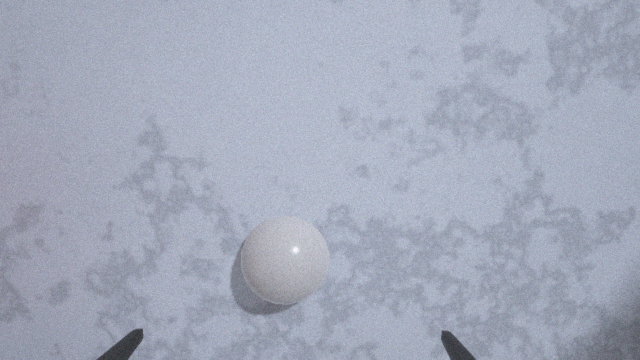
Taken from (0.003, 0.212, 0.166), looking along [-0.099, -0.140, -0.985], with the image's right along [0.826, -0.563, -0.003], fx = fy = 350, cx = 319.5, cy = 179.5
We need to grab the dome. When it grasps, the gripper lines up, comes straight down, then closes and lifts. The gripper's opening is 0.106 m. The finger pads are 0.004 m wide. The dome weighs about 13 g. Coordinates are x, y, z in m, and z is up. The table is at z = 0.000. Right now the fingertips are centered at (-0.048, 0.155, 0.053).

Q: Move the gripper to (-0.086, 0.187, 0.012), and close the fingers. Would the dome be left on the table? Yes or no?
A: Yes

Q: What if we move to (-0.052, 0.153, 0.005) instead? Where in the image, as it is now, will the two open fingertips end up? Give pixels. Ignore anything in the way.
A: (189, 283) and (404, 284)

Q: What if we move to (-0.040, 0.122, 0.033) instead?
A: (230, 354) and (481, 355)

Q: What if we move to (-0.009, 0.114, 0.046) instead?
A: (300, 352) and (579, 354)

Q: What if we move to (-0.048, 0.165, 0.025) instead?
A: (159, 278) and (406, 279)
